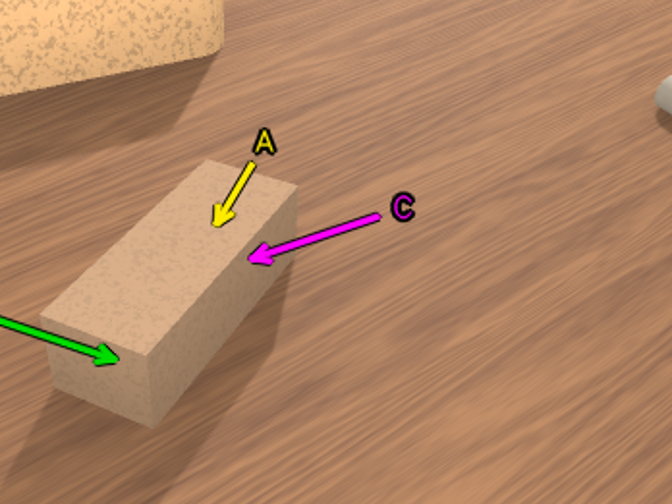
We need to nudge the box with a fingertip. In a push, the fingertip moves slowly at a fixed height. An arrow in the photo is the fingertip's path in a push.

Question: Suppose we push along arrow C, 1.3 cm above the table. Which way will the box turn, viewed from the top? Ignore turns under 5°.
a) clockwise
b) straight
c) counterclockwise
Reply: c
